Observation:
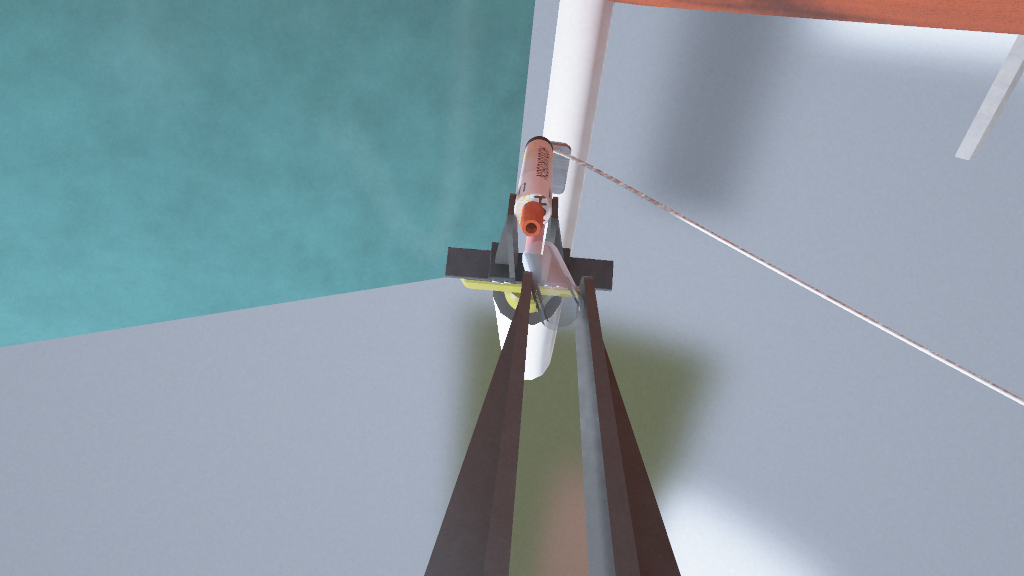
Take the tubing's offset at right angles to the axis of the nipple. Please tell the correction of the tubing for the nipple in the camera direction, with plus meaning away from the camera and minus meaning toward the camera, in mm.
+3.6 mm

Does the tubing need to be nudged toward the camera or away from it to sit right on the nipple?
Away from it

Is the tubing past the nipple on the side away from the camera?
No

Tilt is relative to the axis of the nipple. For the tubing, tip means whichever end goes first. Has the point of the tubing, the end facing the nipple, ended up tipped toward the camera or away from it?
Away from it

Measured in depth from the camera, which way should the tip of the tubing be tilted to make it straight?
Toward the camera

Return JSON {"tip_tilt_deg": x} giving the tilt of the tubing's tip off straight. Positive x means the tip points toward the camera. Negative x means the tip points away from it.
{"tip_tilt_deg": -7}

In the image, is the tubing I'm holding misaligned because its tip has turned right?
No

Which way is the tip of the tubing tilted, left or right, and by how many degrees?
Left, 9 degrees

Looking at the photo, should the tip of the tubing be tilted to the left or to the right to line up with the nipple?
To the right.

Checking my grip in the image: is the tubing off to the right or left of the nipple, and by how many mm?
Right, 4.5 mm

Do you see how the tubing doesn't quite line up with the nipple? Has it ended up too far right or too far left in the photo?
It's ended up too far right.
